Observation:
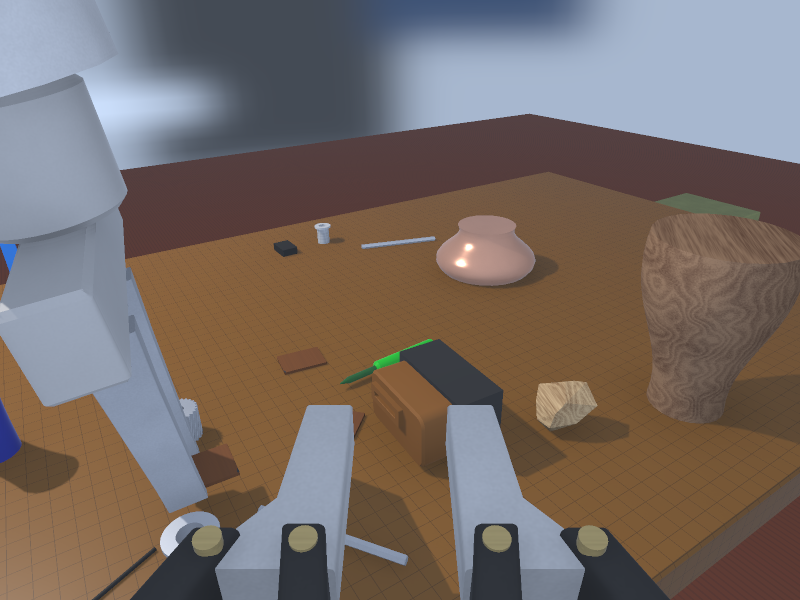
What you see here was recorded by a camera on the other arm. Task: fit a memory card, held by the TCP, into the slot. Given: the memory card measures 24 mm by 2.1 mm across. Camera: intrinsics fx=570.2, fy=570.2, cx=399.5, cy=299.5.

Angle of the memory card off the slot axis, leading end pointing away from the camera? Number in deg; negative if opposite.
0

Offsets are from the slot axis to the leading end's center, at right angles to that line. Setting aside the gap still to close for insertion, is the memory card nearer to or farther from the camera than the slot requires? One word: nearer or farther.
farther

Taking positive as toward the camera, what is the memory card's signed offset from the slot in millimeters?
-4.2 mm

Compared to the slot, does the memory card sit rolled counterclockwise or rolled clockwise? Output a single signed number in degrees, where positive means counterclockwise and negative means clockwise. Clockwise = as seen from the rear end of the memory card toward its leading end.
-3

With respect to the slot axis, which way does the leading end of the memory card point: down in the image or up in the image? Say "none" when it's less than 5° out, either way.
none
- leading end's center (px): (233, 458)
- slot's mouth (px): (384, 404)
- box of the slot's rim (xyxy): [374, 391, 394, 418]
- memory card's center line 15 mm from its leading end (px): (204, 469)

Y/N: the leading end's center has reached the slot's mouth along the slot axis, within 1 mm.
no
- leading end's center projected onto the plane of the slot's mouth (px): (381, 404)
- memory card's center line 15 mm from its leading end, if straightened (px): (204, 469)
